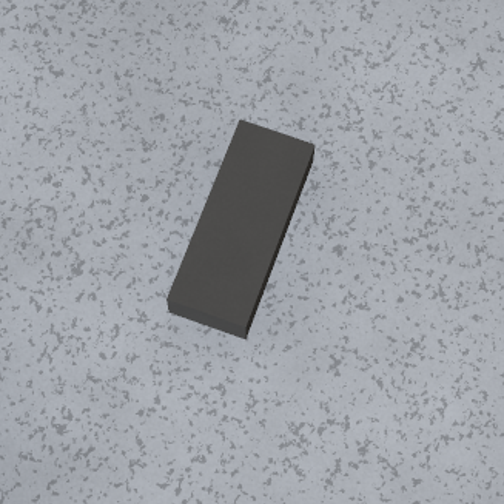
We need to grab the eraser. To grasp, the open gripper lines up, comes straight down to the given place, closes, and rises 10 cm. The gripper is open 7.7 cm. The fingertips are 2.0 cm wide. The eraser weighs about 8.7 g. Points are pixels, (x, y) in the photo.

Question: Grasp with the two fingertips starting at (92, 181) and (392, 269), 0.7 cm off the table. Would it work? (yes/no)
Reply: yes
